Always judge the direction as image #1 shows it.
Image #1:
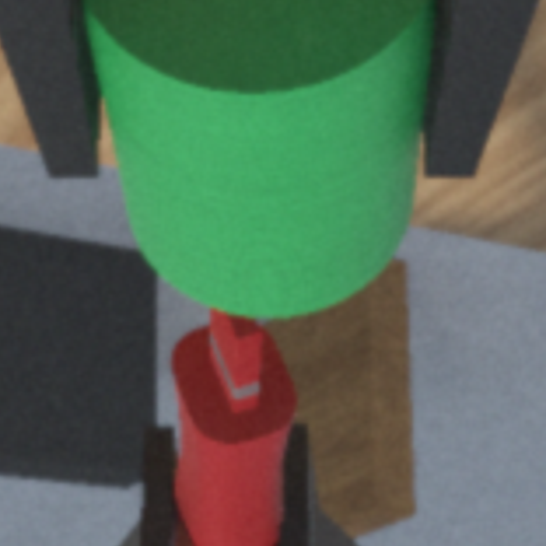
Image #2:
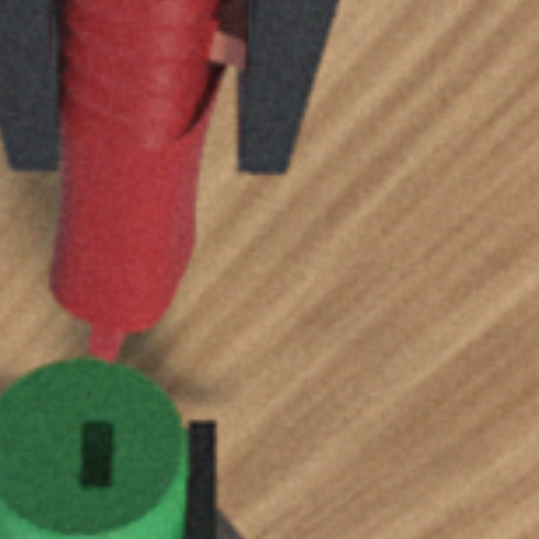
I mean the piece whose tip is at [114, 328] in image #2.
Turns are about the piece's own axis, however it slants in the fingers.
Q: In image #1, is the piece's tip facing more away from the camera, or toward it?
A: toward
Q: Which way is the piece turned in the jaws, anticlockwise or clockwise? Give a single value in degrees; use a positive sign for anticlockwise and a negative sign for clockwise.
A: 21
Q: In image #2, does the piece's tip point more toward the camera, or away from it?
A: away
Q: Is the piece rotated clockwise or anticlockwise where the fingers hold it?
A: anticlockwise
